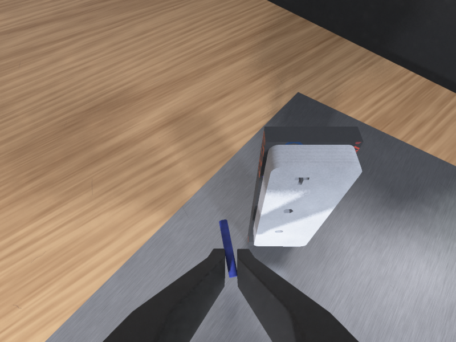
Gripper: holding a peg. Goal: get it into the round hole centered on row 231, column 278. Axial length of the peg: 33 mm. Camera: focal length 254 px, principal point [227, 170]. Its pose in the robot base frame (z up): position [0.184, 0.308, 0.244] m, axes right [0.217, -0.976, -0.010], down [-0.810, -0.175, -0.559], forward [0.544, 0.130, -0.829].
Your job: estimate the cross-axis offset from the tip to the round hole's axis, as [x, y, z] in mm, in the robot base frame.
[8.1, -37.7, -24.0]
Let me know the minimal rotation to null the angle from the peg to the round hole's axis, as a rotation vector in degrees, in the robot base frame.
[-3, 12, -12]
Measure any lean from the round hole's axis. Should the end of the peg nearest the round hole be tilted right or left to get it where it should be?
right
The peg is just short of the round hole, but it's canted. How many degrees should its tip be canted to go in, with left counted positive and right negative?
-10°
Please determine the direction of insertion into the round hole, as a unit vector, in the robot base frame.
[0.98, 0.21, 0.00]
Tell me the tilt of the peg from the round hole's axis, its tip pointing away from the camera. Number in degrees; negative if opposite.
-13
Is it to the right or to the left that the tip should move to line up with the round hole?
right
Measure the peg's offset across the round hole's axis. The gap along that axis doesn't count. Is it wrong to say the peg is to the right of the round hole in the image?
Yes
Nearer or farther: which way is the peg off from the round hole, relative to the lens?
Nearer
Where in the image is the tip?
[222, 220]
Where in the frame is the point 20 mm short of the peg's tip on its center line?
[229, 253]
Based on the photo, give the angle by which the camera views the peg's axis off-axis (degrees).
79°
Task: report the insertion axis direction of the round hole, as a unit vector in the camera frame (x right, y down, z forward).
[0.01, -0.83, 0.56]
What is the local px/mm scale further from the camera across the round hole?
0.5
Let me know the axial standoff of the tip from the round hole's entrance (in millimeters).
2 mm
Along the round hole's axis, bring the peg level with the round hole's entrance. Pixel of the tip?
[223, 217]
